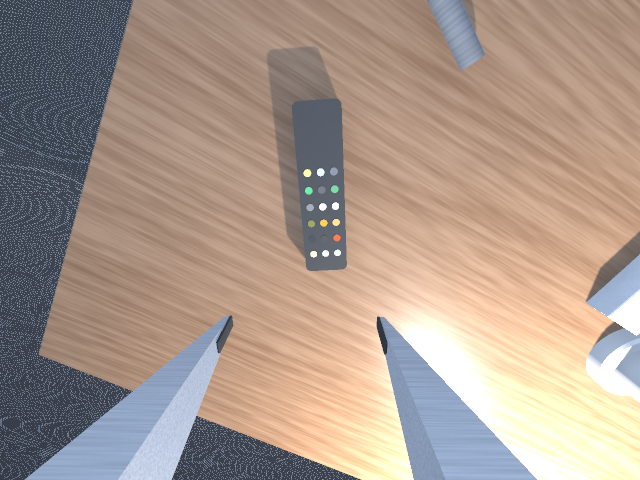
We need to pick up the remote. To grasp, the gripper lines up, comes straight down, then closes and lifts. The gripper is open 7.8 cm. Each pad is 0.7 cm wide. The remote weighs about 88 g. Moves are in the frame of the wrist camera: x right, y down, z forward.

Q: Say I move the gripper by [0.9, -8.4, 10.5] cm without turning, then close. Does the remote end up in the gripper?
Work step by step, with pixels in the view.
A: Open fingertips: [277, 195] and [362, 195]
Their height above the table: 2.0 cm
Way in: clear.
Between the pads: nothing. They close 0.3 cm short of it.
Answer: No

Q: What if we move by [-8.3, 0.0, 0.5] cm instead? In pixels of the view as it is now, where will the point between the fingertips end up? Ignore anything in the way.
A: [156, 318]

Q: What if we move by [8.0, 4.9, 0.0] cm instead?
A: [452, 410]

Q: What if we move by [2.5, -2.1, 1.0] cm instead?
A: [349, 279]

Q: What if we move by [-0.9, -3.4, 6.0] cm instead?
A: [296, 252]
